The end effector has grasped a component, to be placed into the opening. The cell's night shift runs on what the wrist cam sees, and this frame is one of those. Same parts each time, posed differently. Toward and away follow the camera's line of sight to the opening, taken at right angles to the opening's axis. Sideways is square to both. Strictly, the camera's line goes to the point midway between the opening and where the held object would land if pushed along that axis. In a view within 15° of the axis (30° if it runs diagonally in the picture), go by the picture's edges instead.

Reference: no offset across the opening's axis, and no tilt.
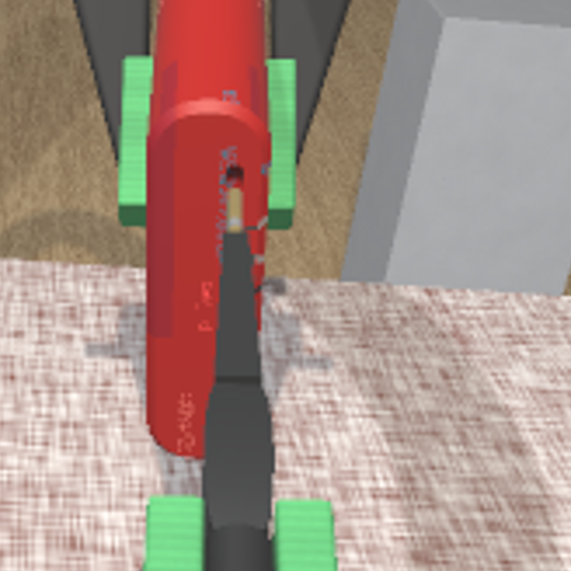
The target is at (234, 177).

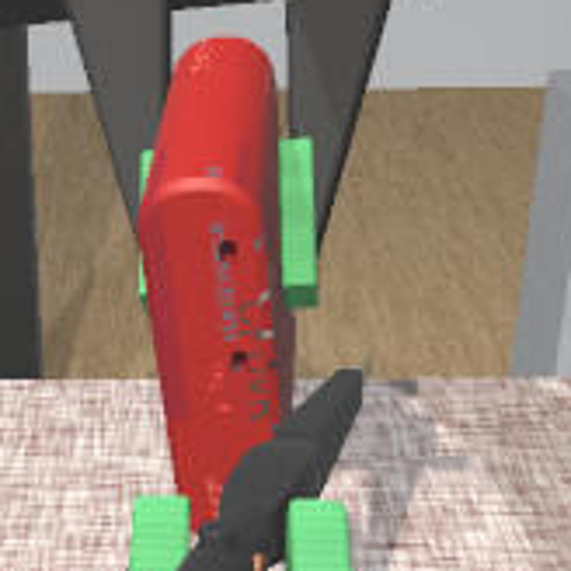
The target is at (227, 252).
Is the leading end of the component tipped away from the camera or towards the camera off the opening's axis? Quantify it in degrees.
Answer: 17 degrees away

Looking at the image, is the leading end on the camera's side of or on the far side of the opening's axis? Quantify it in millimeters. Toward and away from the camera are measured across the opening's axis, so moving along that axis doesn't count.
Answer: 17.8 mm to the far side

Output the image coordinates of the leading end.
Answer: (366, 363)

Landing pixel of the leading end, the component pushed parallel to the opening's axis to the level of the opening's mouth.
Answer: (366, 357)

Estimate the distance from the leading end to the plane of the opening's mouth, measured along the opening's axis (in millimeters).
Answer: 1.6

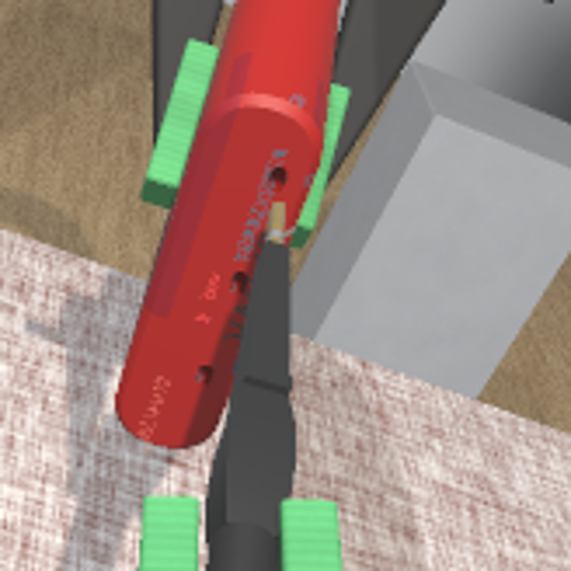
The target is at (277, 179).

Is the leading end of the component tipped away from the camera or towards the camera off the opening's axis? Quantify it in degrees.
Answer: 0 degrees

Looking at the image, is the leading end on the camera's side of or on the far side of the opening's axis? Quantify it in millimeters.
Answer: 1.2 mm to the far side

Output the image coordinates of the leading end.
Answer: (276, 211)

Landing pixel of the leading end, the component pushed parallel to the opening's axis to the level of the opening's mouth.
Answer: (280, 187)

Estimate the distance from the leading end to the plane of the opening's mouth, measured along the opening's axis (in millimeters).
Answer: 7.4

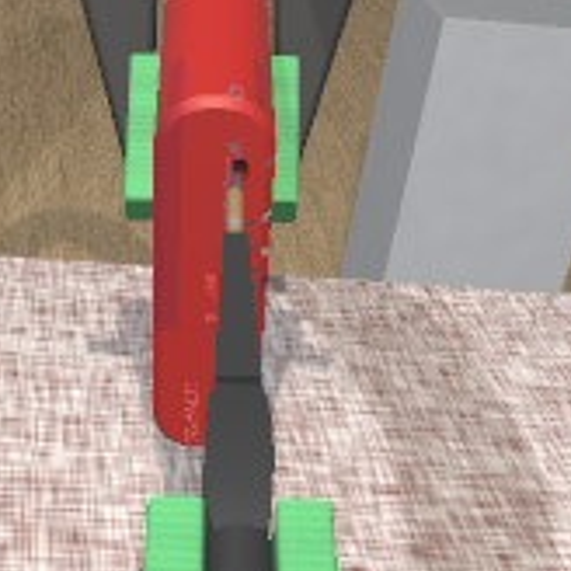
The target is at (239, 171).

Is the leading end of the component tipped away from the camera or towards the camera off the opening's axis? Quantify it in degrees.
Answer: 0 degrees

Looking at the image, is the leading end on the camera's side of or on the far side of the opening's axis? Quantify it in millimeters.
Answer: 1.8 mm to the camera's side

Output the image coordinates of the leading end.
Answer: (234, 198)

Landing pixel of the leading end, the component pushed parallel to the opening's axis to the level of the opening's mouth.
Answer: (234, 160)

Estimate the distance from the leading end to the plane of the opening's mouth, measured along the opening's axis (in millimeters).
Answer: 11.1

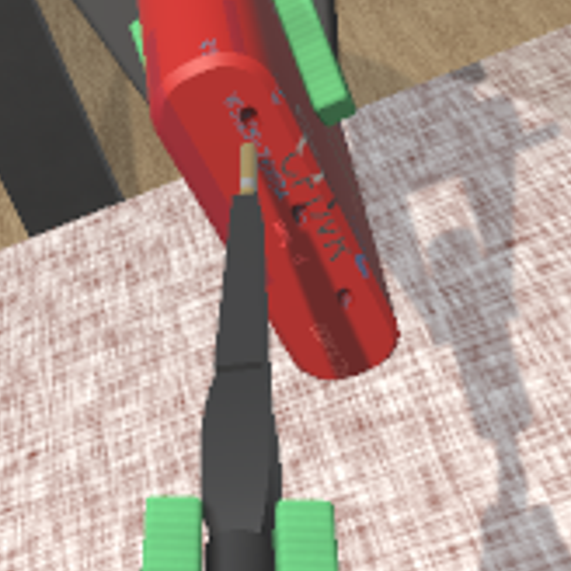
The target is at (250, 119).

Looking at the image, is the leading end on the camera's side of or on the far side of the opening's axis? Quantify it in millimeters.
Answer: 1.7 mm to the far side

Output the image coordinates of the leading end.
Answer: (249, 152)

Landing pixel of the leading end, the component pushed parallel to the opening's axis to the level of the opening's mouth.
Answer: (245, 130)

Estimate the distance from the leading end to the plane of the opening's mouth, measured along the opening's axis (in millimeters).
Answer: 5.6

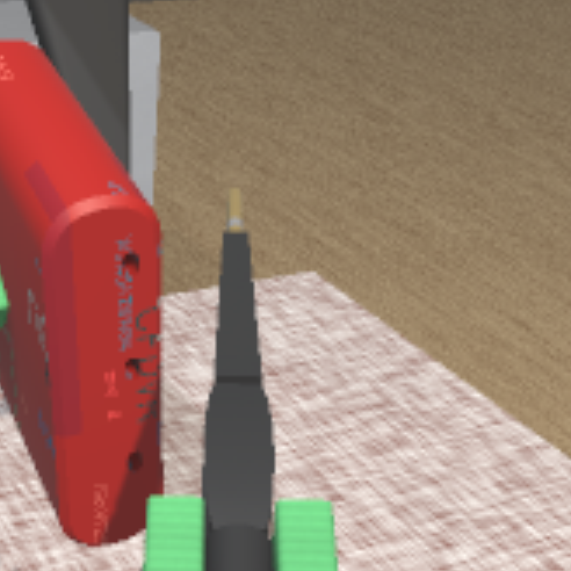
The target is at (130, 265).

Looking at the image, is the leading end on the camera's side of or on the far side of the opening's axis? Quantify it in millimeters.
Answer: 0.6 mm to the camera's side

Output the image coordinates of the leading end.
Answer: (234, 198)

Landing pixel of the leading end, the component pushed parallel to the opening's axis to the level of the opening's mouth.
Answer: (228, 190)

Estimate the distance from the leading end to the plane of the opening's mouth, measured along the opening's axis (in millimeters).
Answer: 2.5

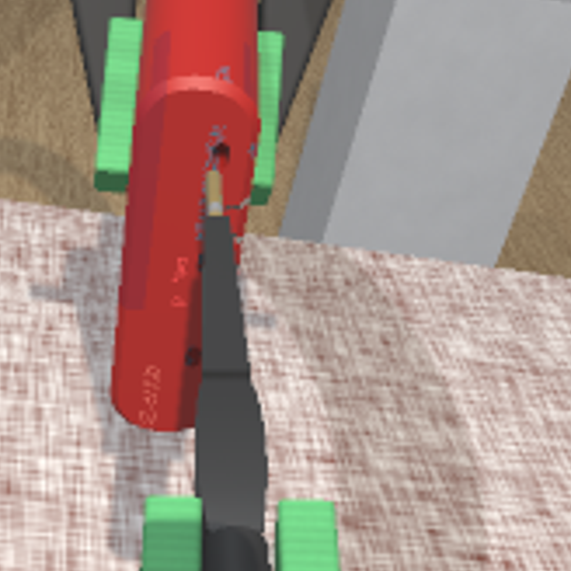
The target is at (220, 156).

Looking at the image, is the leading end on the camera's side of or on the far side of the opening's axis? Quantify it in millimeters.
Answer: 0.6 mm to the far side

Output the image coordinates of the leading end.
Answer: (213, 181)

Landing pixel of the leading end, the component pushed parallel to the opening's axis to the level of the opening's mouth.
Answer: (213, 159)

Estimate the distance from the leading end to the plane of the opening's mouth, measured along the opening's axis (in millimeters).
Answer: 5.8
